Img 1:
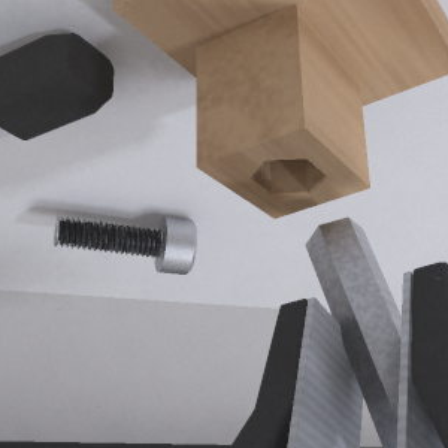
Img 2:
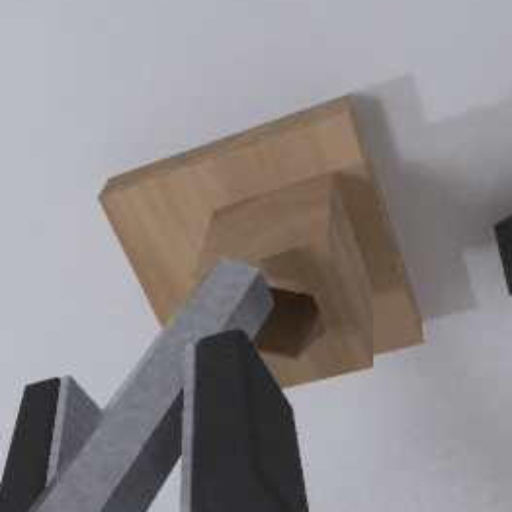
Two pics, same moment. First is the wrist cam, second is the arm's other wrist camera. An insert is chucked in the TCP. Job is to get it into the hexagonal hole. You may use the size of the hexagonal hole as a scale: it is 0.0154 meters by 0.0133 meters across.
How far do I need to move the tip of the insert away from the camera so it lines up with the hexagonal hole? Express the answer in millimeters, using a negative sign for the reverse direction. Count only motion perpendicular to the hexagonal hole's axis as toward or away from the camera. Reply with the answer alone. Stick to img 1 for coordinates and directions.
-10.4

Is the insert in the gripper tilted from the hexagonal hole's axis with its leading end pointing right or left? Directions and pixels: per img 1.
Left

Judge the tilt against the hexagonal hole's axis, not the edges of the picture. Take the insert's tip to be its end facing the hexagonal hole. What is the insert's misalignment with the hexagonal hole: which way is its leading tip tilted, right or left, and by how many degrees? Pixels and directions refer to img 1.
Left, 15 degrees

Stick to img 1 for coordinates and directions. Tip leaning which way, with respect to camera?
Away from the camera.

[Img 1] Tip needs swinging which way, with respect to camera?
Toward the camera.

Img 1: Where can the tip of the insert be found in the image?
(333, 235)

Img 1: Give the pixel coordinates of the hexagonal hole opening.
(288, 178)

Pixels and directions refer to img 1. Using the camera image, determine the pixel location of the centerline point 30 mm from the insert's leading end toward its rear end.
(382, 353)

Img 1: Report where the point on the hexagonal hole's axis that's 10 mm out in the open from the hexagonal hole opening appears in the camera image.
(290, 222)

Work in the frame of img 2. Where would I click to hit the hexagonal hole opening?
(283, 324)

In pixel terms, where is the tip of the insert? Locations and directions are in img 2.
(237, 289)

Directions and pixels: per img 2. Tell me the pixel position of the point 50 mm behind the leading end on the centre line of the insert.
(88, 510)

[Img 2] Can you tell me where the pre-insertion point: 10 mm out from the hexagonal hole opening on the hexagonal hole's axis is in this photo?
(279, 355)

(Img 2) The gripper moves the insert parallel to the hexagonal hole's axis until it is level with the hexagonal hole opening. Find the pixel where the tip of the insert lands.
(243, 264)

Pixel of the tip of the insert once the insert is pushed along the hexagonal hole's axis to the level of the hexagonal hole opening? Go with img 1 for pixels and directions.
(331, 200)
